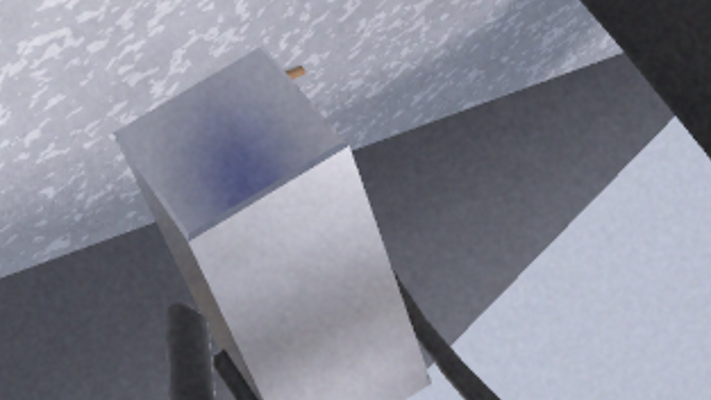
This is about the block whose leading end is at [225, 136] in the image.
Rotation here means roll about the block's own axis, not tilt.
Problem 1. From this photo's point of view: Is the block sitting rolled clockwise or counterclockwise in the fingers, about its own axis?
clockwise

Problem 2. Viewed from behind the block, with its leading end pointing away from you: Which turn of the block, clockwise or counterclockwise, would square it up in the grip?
clockwise

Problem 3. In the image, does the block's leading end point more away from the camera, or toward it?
toward
